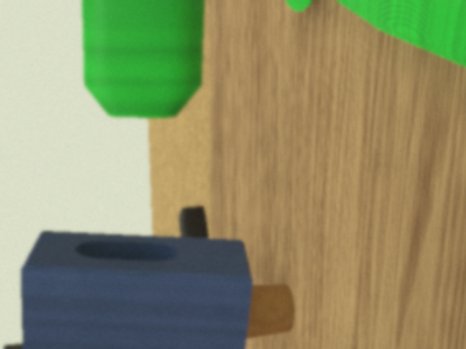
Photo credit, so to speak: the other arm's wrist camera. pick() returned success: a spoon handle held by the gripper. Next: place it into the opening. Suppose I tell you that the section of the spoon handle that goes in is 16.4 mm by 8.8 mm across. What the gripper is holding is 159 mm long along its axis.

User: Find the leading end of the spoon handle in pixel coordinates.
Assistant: (142, 115)

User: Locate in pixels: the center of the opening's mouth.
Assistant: (126, 250)

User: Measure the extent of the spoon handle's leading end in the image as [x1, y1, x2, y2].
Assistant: [107, 111, 177, 118]

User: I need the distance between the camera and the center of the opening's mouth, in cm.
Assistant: 14.3 cm

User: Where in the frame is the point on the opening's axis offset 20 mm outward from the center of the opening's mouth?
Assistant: (131, 127)

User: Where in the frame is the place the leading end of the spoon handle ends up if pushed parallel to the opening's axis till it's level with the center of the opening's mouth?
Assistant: (135, 278)

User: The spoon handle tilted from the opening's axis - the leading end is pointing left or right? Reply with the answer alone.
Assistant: right

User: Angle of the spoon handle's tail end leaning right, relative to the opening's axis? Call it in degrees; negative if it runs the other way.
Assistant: -2

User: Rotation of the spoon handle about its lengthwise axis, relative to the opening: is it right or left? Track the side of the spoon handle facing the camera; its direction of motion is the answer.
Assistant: left

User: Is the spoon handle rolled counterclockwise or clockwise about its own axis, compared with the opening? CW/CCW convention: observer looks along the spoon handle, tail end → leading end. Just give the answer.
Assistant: clockwise

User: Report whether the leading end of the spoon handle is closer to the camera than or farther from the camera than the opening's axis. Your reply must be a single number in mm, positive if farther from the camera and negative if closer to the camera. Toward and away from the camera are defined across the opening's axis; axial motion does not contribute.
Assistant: -14

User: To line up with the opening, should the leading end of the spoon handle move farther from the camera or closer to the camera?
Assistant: farther
